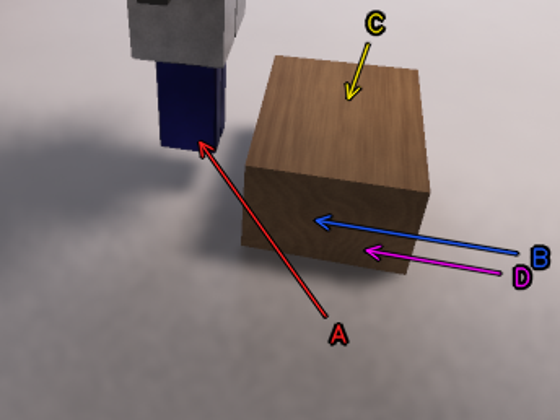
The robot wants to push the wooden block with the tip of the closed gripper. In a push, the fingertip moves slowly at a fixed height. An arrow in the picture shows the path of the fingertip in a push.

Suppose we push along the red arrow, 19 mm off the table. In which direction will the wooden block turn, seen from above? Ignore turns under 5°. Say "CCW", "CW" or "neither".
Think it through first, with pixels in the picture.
The push goes from (325, 316) to (200, 142).
In the picture, it goes mostly up.
The center of mass is at (333, 153).
The push's line passes left of the center of mass.
Pushing up, left of the center of mass, turns it clockwise.
Answer: CW
